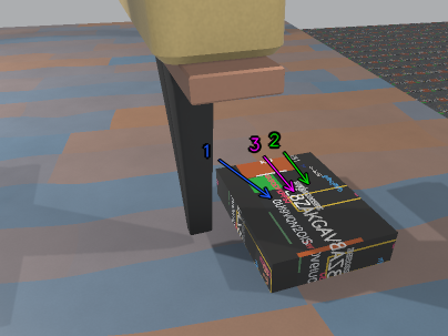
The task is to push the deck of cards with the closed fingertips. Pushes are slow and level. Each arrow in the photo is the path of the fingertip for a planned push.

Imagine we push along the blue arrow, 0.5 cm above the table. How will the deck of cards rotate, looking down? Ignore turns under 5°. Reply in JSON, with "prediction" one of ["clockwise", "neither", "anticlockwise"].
{"prediction": "neither"}
